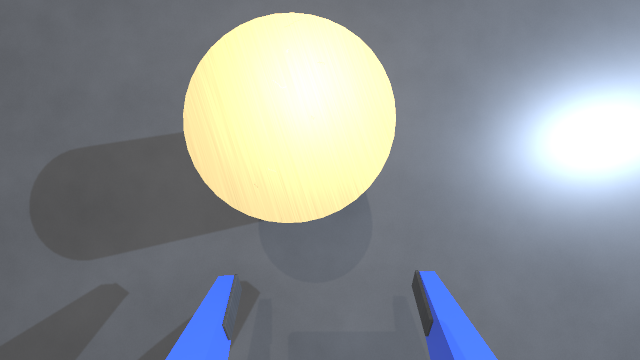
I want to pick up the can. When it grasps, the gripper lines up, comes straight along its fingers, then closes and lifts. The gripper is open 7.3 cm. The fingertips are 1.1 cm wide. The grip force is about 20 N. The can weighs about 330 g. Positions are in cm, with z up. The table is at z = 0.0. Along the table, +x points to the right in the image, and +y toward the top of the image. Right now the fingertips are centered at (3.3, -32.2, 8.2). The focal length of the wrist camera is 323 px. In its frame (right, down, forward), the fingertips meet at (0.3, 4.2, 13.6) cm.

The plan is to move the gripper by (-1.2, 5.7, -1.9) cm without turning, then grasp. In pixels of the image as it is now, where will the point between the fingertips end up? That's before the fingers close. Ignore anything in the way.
(301, 152)

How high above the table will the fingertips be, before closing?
6.3 cm

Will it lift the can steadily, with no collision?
Yes

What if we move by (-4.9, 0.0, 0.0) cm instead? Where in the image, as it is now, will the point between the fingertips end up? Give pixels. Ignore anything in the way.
(209, 279)

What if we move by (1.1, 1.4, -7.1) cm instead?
(342, 229)

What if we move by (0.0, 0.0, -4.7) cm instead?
(325, 258)

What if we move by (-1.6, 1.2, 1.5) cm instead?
(284, 257)
